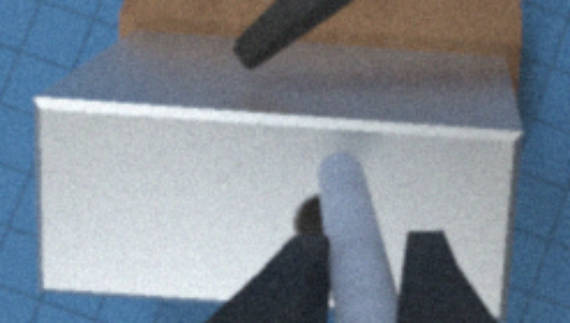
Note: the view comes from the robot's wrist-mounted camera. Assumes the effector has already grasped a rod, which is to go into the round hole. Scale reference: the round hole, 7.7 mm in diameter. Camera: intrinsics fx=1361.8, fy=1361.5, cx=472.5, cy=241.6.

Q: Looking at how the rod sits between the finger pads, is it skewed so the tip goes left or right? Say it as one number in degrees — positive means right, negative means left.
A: -7
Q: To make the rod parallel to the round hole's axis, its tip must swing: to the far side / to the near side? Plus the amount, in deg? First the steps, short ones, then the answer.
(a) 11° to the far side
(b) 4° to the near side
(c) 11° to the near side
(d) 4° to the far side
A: Tip at x=340, y=174
50 mm back along its center line: x=365, y=300
If it were straight, that would be at x=296, y=319
The difference has a component of 37.2 px to the near side
At about 10.99 px/mm, that's 37.2 / 10.99 = 3.4 mm
Its rear end leans asin(3.4 / 50) = 4° that way, so its tip points to the far side
Final answer: b
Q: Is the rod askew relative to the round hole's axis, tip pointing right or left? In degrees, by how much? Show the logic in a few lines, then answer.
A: Tip at x=340, y=174
50 mm back along its center line: x=365, y=300
If it were straight, that would be at x=296, y=319
The difference has a component of 61.0 px right
At about 11.76 px/mm, that's 61.0 / 11.76 = 5.2 mm
Its rear end leans asin(5.2 / 50) = 6° that way, so its tip points left
Final answer: Left, 6°
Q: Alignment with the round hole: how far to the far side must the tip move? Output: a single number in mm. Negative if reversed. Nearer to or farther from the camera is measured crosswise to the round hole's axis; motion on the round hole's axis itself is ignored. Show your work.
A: Tip at x=340, y=174, round hole at x=326, y=224
Gap along the axis ≈ 7.4 mm
Pushed straight in, it lands at x=345, y=159
Its miss has a component of 67.6 px to the near side
Scale that way ≈ 7.6 px/mm
Offset = 67.6 / 7.6 = 8.9 mm
Final answer: 8.9
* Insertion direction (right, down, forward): [-0.02, -0.30, 0.95]
